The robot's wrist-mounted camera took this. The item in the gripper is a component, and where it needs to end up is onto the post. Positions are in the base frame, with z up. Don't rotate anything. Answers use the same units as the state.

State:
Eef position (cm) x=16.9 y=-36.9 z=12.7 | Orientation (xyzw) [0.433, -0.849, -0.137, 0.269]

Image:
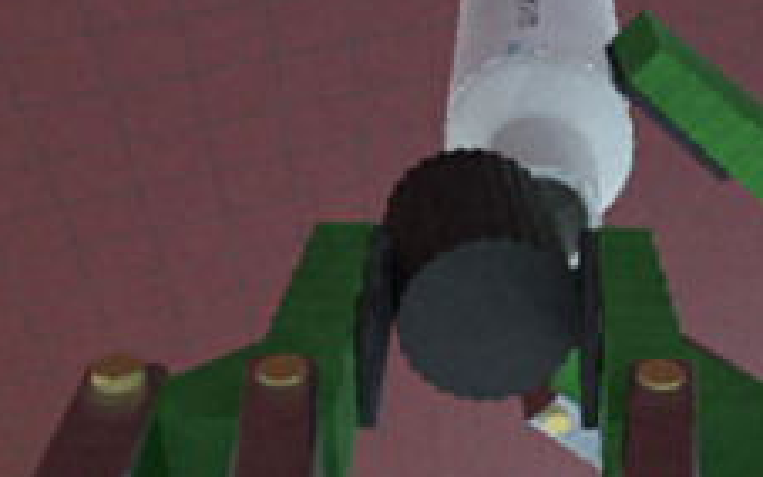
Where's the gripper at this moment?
x=16.9 y=-36.9 z=12.7
